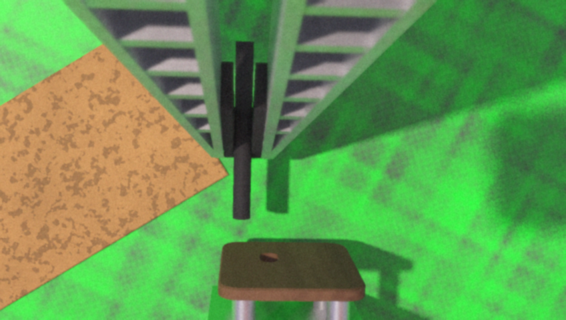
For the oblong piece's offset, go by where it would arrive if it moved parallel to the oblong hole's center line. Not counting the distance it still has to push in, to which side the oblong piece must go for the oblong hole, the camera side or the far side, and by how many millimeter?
To the camera side, 3 mm.

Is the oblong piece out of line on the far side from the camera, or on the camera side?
On the far side from the camera, 3 mm.

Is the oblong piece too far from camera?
Yes

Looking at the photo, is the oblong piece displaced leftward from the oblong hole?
Yes

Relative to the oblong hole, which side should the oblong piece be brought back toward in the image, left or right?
Right

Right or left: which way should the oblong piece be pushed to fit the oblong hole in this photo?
It should be pushed to the right.
